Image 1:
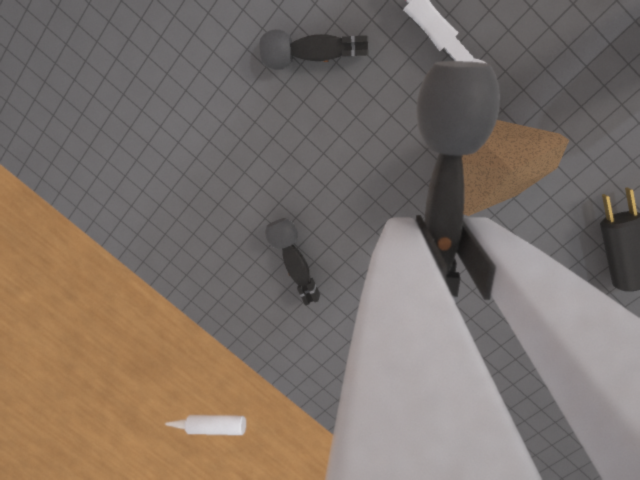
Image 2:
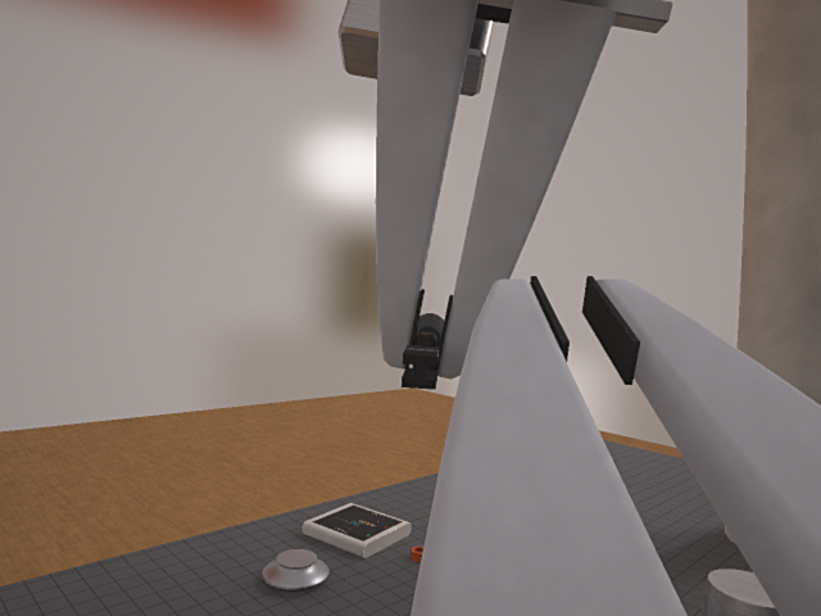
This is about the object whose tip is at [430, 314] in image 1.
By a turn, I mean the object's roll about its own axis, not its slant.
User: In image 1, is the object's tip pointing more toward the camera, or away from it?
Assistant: Away

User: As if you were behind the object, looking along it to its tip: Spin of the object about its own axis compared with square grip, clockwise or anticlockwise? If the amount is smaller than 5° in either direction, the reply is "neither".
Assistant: Clockwise
